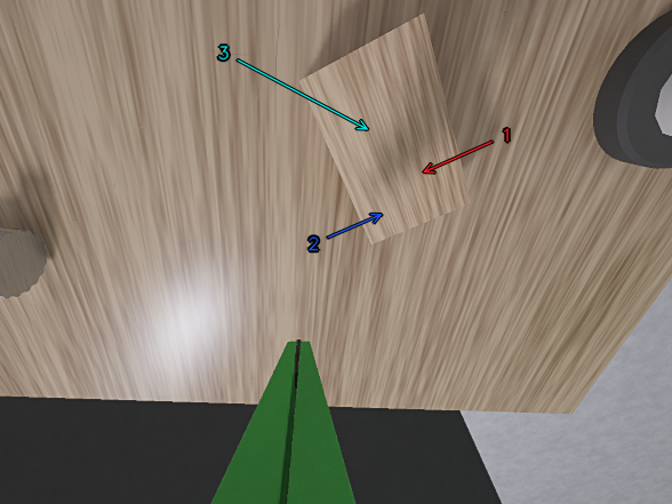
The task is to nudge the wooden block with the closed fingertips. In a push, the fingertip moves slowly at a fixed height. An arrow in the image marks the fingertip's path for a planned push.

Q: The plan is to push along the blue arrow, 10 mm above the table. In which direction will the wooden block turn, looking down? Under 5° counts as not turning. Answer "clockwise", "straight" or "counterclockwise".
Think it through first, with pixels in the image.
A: The push goes from (327, 237) to (380, 214).
In the image, it goes mostly right.
The center of mass is at (386, 143).
The push's line passes below the center of mass.
Pushing right, below the center of mass, turns it counterclockwise.
Answer: counterclockwise
